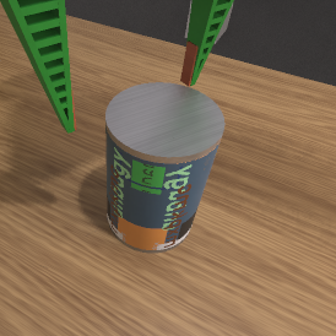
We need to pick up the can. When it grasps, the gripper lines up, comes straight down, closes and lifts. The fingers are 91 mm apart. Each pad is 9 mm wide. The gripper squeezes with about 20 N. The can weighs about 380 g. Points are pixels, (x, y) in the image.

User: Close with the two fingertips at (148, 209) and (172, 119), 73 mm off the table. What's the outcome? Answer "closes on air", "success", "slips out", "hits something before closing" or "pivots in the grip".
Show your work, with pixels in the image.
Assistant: Way in: clear.
The fingers overlap it by 37 mm from their tips.
Width at the pads: 73 mm
Once gripped, the pads press on it head-on.
Weight: about 380 g
Center of mass: (155, 174), 3 mm horizontally from the middle of where it's gripped
The pads can hold that.
Answer: success
